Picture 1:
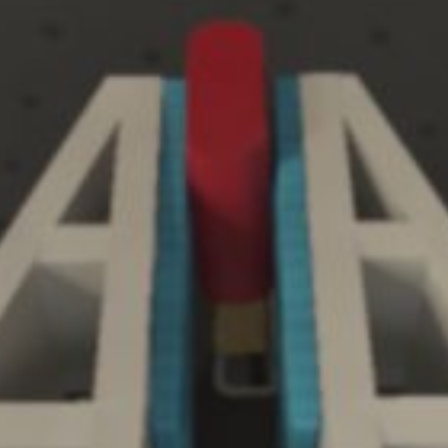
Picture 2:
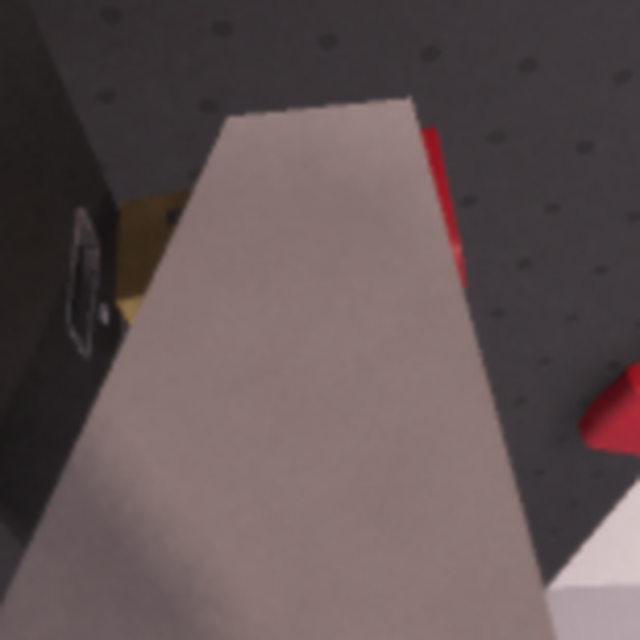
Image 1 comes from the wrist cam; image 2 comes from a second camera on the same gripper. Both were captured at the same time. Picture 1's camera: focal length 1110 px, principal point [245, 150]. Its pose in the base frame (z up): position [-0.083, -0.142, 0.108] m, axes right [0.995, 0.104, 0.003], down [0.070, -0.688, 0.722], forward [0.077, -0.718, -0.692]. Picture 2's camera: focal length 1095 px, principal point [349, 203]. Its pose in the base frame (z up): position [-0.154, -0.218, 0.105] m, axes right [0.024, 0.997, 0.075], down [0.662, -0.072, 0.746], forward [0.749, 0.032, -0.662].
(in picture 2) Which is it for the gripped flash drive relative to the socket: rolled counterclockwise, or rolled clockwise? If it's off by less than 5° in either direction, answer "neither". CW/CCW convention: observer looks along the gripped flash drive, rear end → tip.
neither

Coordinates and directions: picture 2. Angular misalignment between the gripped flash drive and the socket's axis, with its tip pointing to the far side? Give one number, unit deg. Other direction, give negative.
1

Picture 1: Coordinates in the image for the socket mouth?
[248, 335]

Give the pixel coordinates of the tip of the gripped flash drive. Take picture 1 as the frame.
[241, 306]

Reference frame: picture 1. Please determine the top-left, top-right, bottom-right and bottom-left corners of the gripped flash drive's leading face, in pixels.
[220, 262], [261, 260], [264, 353], [220, 355]

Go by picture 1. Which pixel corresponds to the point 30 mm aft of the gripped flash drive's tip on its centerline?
[225, 95]

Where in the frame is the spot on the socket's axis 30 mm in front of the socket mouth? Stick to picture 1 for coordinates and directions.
[249, 139]

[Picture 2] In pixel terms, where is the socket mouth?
[83, 281]

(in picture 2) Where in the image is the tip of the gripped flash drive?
[124, 263]

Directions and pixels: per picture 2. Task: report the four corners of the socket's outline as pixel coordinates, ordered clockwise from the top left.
[81, 213], [96, 246], [86, 352], [68, 320]

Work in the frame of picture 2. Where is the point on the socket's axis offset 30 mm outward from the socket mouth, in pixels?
[397, 237]

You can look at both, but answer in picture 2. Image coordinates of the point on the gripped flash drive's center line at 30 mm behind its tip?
[437, 206]

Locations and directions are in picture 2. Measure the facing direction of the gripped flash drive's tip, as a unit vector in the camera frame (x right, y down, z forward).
[-0.98, 0.18, 0.07]

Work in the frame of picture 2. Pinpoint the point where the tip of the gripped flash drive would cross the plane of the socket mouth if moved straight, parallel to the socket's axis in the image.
[82, 269]

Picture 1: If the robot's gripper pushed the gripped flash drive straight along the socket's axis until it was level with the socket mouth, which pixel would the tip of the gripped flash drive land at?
[241, 328]
